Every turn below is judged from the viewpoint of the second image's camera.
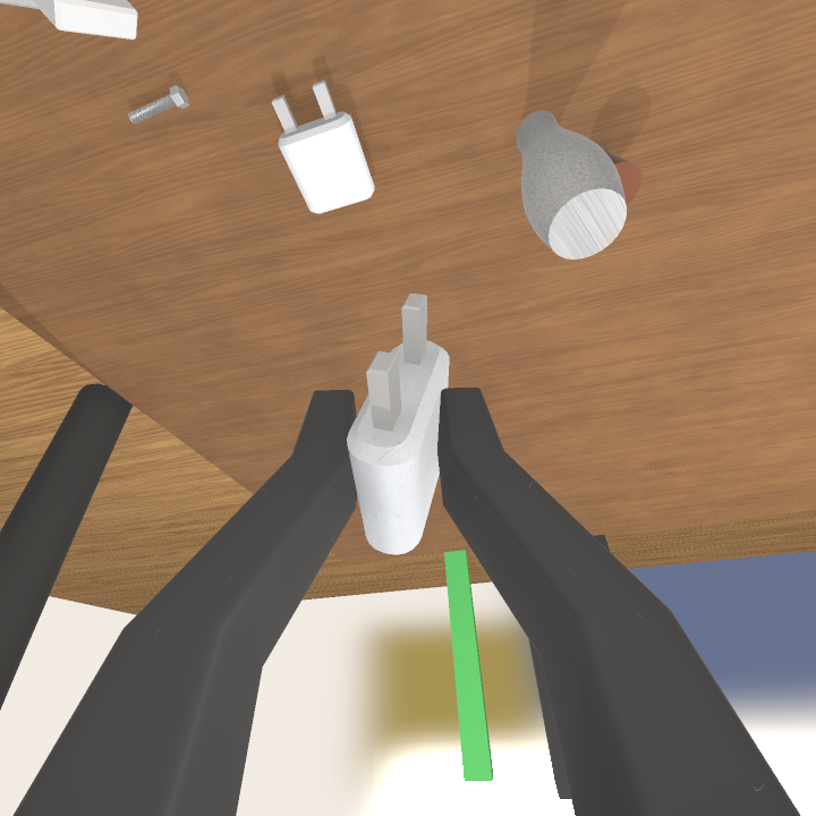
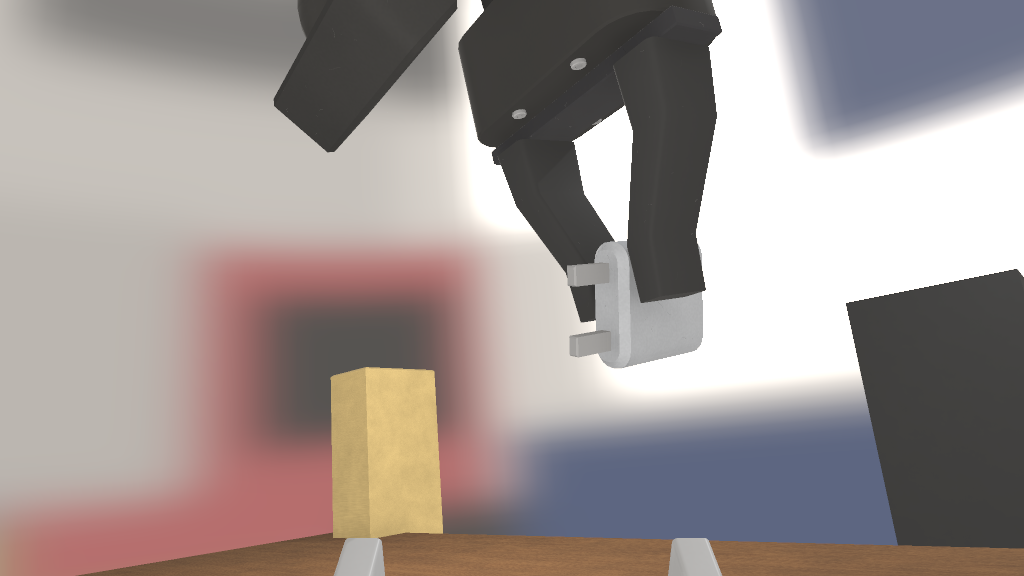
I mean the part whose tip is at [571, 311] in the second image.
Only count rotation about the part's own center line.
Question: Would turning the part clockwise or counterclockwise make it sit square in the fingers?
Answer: Counterclockwise
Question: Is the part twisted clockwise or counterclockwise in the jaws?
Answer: Clockwise
